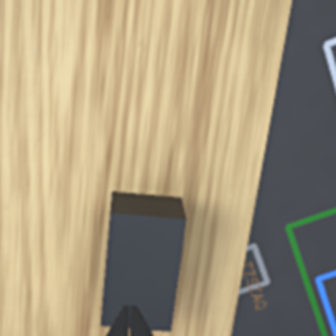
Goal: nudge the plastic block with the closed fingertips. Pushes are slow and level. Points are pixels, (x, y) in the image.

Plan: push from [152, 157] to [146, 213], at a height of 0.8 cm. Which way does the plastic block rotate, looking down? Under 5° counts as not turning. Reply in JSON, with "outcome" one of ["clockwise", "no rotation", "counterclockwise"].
{"outcome": "no rotation"}
